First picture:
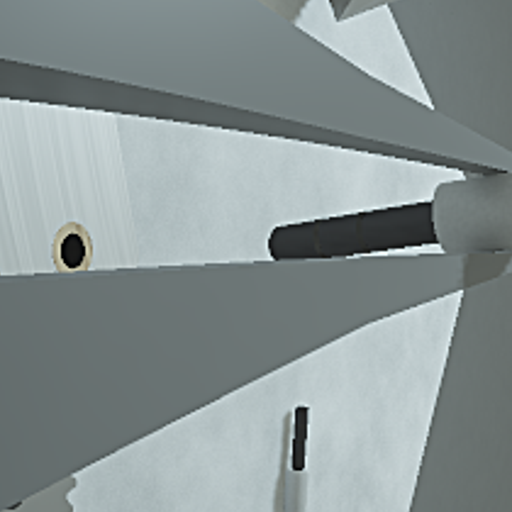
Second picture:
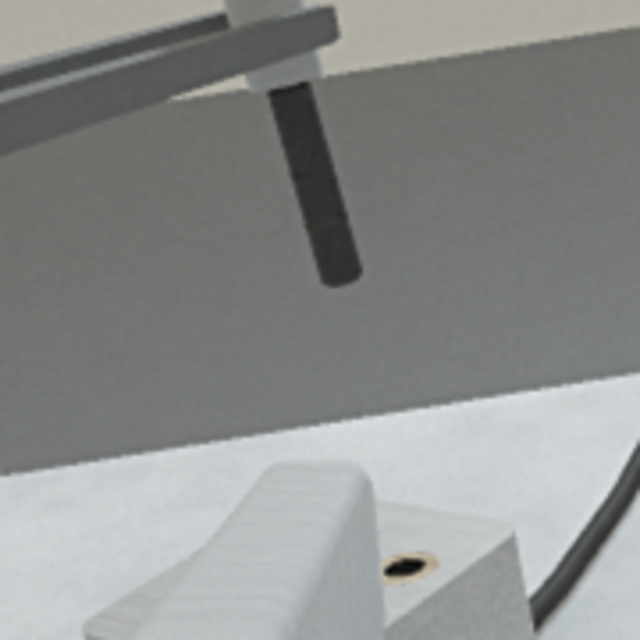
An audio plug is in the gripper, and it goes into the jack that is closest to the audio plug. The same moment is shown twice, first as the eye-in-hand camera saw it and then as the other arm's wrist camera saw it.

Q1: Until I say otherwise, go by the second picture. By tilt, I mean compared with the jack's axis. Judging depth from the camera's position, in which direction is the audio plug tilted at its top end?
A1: Away from the camera's position
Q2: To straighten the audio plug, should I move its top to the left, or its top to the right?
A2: Top to the right
